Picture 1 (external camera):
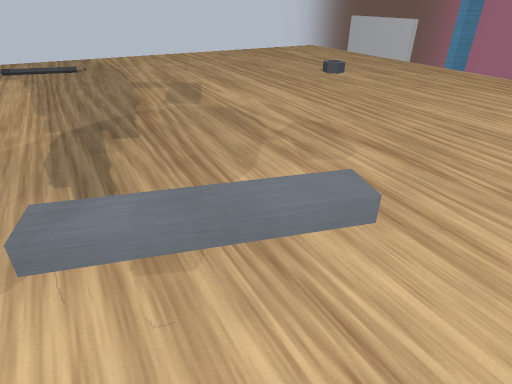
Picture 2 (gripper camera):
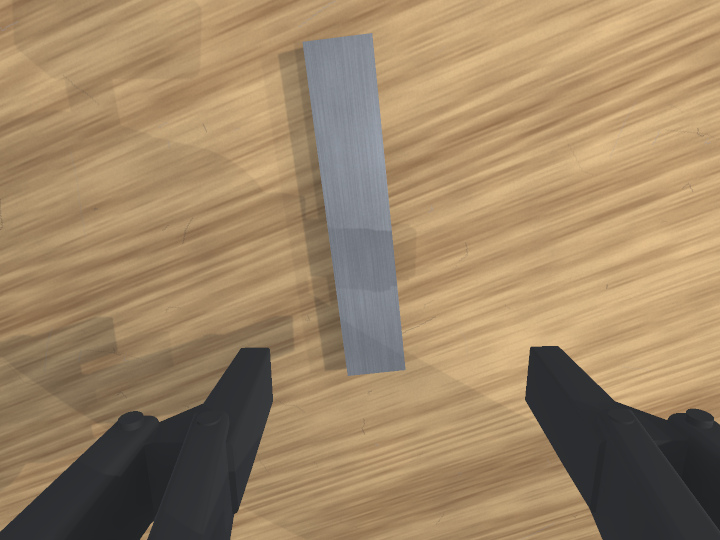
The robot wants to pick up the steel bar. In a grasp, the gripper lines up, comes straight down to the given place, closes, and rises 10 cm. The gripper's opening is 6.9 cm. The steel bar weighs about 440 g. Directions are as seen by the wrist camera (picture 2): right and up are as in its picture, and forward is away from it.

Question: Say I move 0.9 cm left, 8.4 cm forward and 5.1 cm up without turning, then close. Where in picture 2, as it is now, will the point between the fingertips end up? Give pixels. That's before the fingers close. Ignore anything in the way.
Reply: (364, 217)

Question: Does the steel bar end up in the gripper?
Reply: Yes

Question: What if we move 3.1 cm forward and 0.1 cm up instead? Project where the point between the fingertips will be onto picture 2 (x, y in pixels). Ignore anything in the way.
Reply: (392, 352)

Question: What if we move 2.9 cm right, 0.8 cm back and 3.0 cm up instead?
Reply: (515, 262)

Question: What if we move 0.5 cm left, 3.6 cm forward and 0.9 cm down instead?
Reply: (375, 379)

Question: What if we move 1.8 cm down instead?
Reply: (399, 442)
